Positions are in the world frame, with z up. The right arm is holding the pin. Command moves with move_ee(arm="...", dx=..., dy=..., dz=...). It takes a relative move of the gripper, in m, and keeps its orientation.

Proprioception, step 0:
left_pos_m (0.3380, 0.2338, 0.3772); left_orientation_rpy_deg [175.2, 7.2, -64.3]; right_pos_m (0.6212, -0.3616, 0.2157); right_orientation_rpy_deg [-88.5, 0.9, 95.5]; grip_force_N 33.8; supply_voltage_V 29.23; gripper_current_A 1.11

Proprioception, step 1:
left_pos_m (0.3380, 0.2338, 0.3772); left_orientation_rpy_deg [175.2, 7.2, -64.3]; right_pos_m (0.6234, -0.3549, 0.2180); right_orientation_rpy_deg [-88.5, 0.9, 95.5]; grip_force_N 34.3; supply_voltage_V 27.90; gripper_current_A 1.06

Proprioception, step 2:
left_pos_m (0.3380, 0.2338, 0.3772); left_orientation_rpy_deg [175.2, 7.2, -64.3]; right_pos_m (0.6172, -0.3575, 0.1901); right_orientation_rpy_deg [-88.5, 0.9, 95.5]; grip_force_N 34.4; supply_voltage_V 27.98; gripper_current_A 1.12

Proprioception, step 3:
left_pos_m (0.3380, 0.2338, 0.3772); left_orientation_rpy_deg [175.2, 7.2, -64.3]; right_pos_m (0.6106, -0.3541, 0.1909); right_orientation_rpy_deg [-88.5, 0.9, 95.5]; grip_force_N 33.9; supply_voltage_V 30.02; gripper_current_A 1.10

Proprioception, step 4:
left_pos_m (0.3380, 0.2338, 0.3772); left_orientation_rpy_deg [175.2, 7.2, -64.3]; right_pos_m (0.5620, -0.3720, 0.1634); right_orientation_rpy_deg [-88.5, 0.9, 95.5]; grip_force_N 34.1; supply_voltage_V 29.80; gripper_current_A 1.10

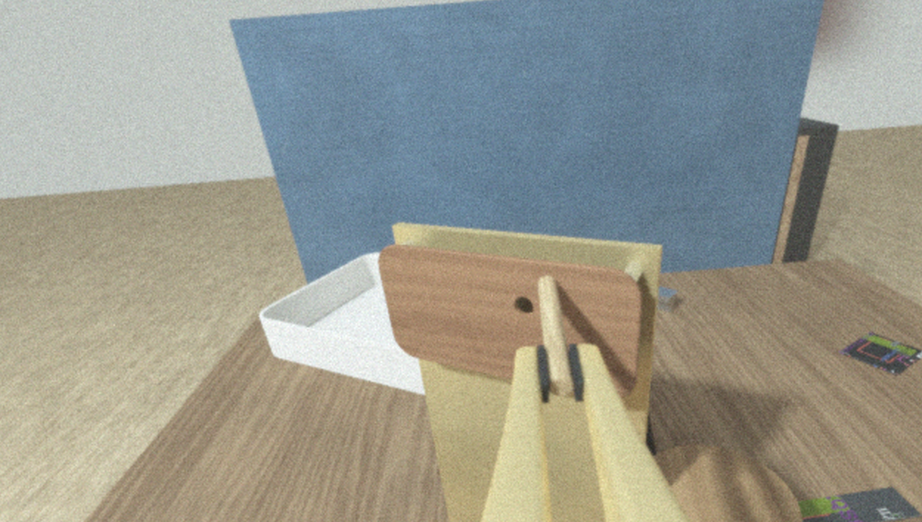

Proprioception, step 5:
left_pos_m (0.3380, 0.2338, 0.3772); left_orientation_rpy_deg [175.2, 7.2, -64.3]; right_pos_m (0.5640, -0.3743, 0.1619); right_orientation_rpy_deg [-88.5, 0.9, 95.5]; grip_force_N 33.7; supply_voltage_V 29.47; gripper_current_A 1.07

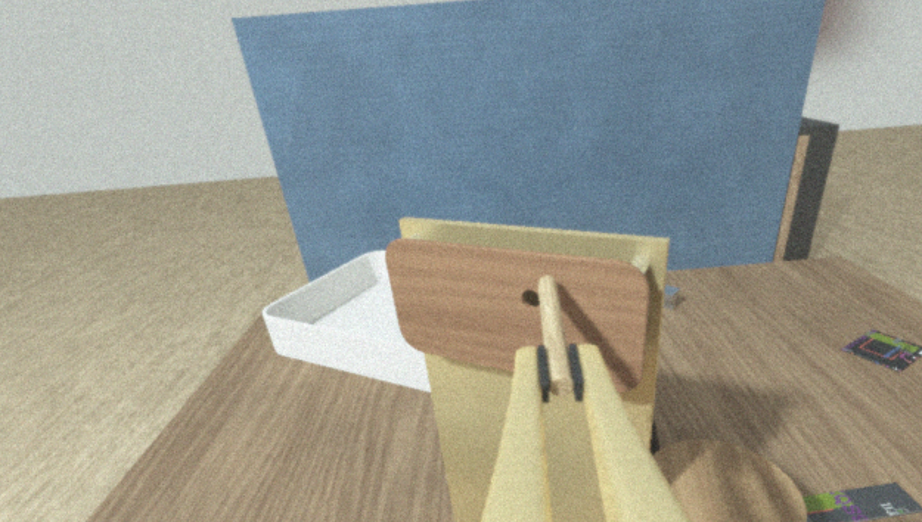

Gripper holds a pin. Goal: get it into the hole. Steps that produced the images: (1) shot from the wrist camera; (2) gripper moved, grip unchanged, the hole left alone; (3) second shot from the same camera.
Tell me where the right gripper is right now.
(0.5640, -0.3743, 0.1619)

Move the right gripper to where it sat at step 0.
move_ee(arm="right", dx=0.0572, dy=0.0127, dz=0.0538)

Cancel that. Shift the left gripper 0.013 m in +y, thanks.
move_ee(arm="left", dx=0.0000, dy=0.0130, dz=0.0000)
